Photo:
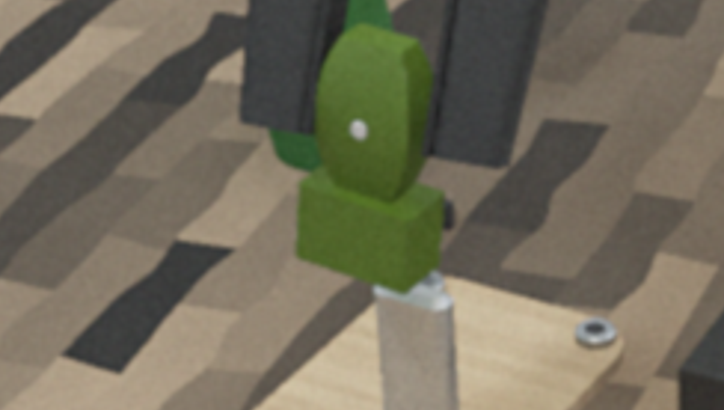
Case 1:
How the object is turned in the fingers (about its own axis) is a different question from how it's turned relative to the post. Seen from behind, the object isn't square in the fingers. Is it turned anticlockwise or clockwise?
clockwise

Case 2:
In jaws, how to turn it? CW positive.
-15°

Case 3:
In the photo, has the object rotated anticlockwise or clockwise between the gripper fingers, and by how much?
It has rotated 15° clockwise between the fingers.

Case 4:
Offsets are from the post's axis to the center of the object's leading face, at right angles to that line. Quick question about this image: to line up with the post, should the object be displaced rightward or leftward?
It should be displaced rightward.

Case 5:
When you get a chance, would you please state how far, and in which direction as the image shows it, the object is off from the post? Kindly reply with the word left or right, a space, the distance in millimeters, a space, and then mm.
left 6.4 mm

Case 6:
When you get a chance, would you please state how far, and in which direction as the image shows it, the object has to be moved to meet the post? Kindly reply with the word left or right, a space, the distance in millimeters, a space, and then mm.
right 6.4 mm

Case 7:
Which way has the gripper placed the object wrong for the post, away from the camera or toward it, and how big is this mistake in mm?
Toward the camera, 8.9 mm.

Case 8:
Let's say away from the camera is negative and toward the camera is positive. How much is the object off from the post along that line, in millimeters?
+8.9 mm

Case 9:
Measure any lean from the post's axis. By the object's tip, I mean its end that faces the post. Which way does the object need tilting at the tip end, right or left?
Right

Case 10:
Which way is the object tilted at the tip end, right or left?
Left
